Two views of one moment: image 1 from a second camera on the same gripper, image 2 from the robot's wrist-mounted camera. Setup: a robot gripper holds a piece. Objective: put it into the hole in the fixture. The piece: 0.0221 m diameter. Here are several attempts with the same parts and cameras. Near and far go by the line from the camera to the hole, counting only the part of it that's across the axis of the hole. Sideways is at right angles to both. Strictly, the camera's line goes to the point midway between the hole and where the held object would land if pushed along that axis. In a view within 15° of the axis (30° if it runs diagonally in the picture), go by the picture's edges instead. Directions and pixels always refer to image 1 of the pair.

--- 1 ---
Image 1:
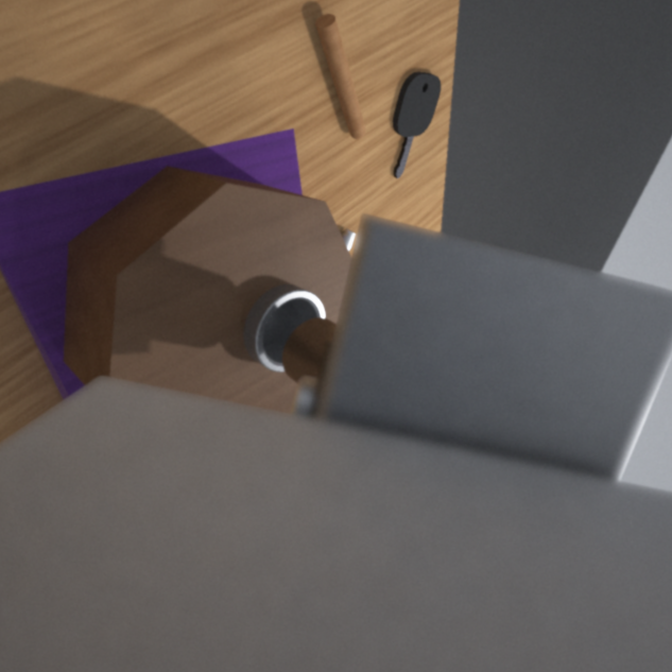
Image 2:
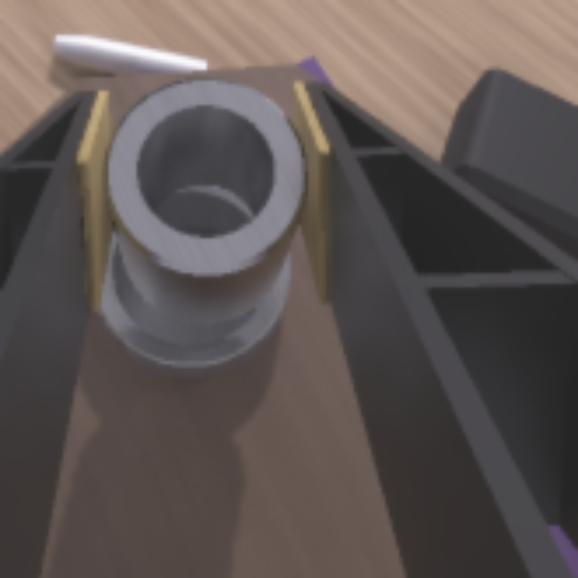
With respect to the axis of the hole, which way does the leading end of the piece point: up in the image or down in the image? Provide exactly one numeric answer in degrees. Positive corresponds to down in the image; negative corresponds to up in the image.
-3
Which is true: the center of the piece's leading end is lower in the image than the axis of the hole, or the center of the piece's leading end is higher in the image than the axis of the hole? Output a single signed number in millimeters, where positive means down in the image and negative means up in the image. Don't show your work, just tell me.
2.1
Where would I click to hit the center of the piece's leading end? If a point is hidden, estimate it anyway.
(312, 350)
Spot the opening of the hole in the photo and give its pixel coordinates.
(293, 332)

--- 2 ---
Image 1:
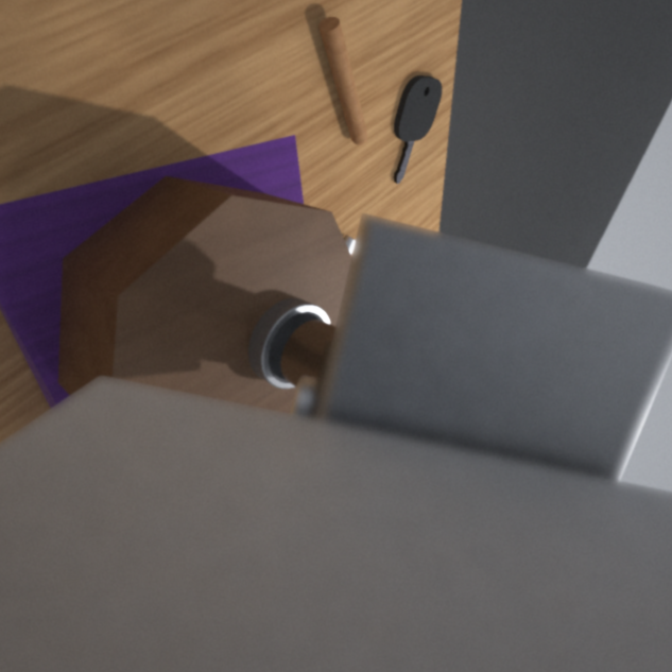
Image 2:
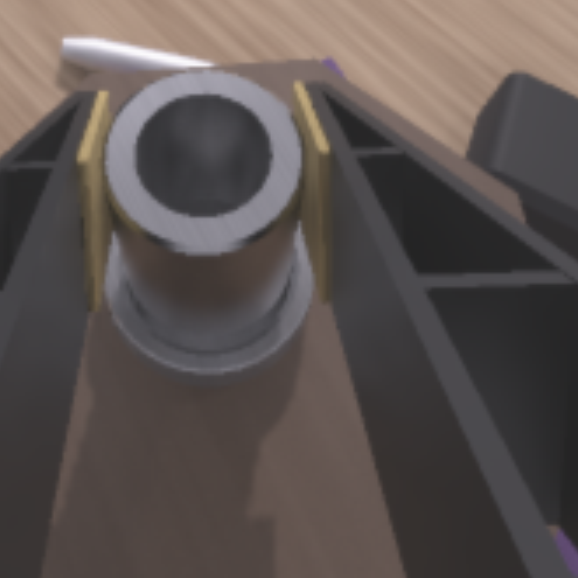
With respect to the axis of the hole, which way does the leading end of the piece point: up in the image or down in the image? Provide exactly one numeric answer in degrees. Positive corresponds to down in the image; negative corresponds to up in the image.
0
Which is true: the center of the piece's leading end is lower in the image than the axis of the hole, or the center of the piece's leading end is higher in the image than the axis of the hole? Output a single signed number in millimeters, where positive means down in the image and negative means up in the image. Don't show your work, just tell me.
0.0
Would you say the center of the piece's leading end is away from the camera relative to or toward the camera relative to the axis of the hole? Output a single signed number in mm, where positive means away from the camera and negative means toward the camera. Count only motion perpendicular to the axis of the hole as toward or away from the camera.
0.0
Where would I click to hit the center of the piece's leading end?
(308, 352)
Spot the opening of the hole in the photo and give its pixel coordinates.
(299, 347)

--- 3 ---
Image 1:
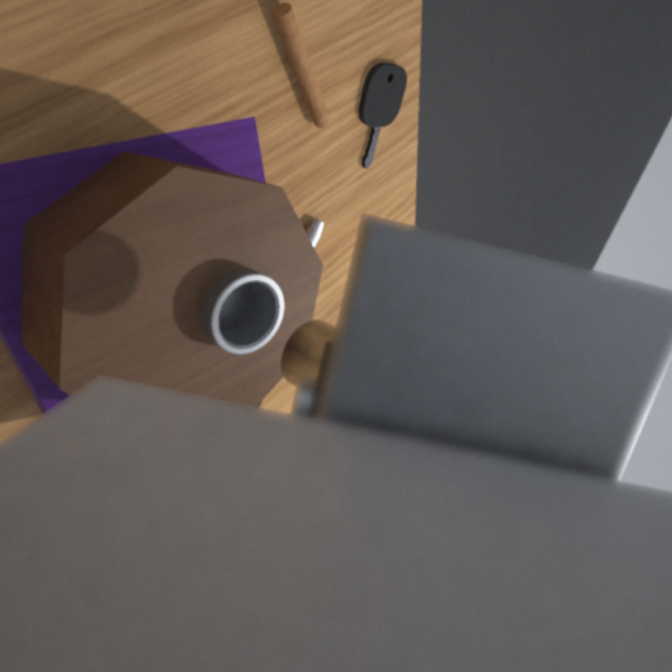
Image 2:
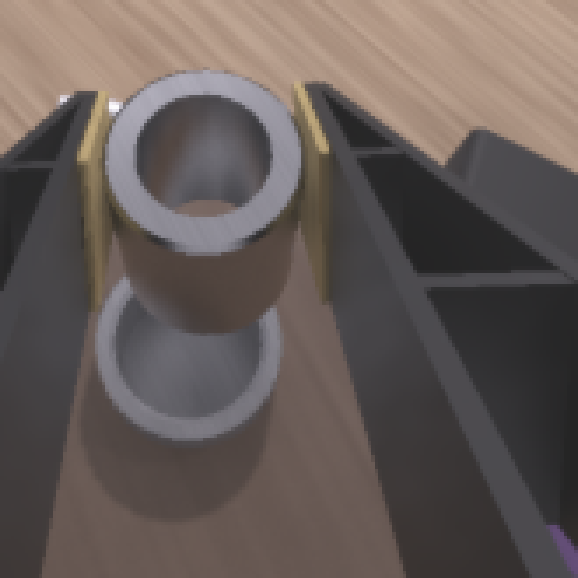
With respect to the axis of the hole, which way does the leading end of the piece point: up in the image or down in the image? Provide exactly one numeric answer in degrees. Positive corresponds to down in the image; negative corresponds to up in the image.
1
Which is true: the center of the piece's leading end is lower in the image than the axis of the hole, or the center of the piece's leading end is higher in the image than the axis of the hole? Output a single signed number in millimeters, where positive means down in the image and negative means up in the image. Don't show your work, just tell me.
1.3
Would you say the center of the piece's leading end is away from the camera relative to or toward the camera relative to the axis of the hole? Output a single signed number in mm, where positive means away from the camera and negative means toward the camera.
5.0
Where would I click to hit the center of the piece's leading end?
(308, 352)
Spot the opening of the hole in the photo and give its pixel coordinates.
(250, 315)
